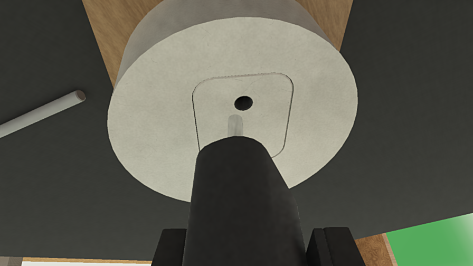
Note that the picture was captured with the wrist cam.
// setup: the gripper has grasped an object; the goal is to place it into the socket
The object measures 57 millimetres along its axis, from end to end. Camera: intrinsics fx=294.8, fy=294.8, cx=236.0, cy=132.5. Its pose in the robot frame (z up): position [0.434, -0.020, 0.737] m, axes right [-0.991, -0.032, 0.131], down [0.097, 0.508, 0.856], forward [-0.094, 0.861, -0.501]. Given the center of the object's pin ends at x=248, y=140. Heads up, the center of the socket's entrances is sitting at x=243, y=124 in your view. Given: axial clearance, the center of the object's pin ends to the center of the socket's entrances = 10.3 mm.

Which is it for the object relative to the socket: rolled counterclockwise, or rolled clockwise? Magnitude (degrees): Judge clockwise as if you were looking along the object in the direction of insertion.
25 degrees counterclockwise

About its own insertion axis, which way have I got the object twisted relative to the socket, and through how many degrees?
Counterclockwise, through 25 degrees.

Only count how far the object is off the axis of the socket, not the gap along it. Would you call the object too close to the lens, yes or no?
Yes

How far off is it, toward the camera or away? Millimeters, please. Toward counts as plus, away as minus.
+2.7 mm

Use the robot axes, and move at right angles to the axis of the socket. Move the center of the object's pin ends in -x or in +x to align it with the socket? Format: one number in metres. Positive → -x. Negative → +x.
0.0000

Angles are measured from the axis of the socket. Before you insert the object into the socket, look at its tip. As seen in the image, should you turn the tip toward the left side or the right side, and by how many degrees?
The left side, 7 degrees

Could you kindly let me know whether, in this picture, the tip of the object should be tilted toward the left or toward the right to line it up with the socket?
The tip should be tilted toward the left.

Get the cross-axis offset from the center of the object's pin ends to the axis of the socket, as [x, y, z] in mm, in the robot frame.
[0.0, 2.6, 0.7]

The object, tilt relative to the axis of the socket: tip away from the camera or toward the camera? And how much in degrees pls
4 degrees away

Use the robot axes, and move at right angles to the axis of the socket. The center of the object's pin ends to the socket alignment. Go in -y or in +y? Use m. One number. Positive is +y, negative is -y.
0.0026

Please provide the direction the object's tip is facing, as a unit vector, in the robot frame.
[-0.13, 0.31, -0.94]
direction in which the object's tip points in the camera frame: [-0.01, -0.66, 0.75]
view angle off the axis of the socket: 44 degrees
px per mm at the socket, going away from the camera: 2.1
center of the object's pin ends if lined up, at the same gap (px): x=248, y=145
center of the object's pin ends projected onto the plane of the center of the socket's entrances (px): x=243, y=118
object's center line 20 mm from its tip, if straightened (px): x=260, y=192
